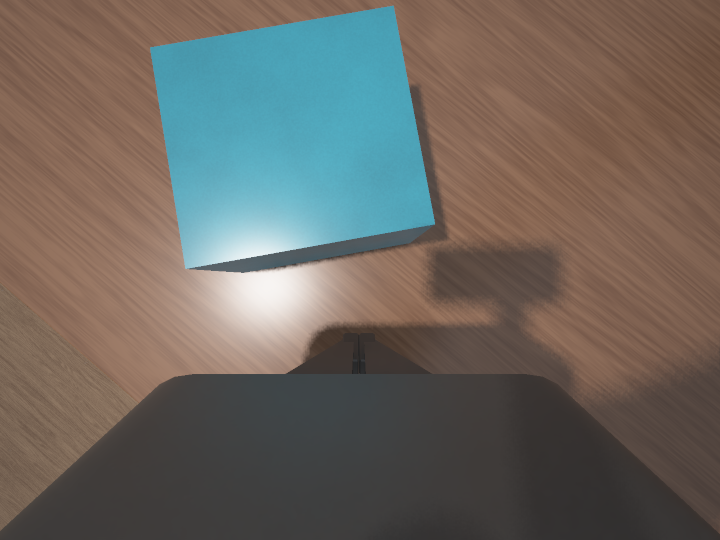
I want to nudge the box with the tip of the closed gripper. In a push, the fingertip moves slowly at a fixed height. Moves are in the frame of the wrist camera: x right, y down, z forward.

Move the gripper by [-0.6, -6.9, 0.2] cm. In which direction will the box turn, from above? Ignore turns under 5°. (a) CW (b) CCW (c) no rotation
b
